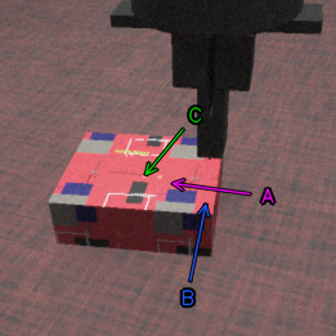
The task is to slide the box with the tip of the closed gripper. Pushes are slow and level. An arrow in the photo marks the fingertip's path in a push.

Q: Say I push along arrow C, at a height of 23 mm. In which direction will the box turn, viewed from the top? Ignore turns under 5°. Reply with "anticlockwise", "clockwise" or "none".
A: none
